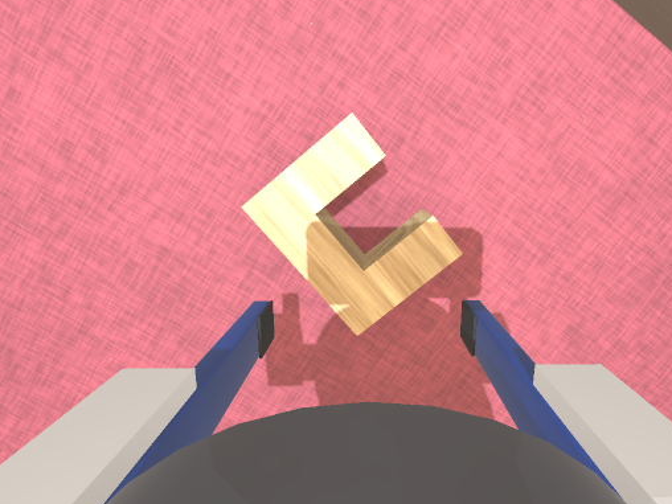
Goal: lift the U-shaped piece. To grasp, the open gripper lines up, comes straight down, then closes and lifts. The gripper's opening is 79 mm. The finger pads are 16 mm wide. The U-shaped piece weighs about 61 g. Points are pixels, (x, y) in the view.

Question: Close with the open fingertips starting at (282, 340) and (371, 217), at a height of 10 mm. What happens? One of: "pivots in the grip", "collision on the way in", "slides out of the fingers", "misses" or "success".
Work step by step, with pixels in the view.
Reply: Way in: clear.
The fingers overlap it by 20 mm from their tips.
Width at the pads: 25 mm
Once gripped, the pads press on it about 5° from head-on.
Weight: about 61 g
Center of mass: (349, 231), 17 mm horizontally from the middle of where it's gripped
The pads can hold that.
Answer: success
